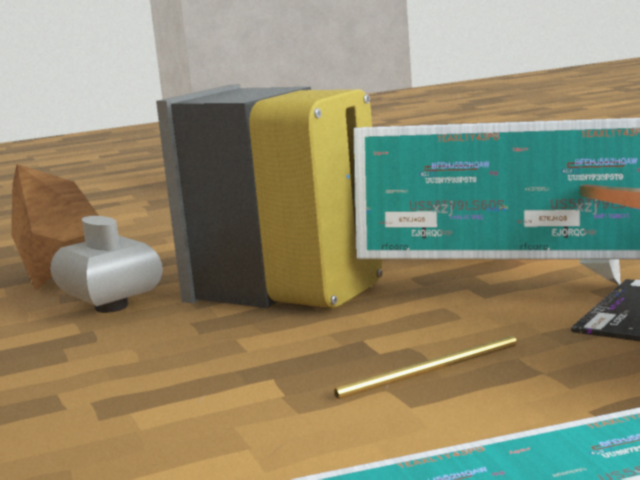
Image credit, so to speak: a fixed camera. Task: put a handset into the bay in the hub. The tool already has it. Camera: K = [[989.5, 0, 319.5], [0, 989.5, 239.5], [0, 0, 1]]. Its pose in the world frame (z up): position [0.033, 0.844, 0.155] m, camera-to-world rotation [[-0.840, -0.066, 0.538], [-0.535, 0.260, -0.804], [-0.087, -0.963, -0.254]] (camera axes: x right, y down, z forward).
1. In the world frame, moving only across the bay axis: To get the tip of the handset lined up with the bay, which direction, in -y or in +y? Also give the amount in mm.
5 mm -y
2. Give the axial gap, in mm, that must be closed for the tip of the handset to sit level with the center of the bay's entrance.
3 mm
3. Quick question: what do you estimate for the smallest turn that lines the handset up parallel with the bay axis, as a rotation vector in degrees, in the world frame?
[0, 1, -17]
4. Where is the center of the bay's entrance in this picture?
x=355, y=173
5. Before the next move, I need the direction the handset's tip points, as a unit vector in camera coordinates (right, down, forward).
[-0.96, 0.00, 0.27]
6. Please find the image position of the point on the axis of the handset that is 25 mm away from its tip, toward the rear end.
x=408, y=192
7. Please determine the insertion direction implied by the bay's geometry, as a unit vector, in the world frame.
[1.00, 0.00, 0.00]
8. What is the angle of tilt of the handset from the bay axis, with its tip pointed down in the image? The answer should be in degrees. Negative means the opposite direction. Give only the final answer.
3
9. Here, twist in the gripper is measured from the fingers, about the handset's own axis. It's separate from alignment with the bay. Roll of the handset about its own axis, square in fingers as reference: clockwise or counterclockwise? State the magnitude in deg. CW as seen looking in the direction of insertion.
11 deg clockwise
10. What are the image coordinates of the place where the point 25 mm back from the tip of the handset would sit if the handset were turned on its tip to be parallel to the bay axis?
x=403, y=195
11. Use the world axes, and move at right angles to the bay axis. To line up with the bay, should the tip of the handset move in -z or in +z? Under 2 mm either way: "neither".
+z
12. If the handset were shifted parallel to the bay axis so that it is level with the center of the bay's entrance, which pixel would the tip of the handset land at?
x=352, y=193
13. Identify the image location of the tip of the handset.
x=357, y=193
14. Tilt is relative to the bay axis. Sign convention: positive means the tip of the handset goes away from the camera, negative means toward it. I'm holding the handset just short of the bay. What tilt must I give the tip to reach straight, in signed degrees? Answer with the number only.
17
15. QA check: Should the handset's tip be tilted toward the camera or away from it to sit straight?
The tip should be tilted 17° away from the camera.
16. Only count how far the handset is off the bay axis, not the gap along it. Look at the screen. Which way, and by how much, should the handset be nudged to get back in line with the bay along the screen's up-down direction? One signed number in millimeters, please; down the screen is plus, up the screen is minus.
-10 mm
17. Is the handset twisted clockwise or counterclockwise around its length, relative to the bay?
clockwise
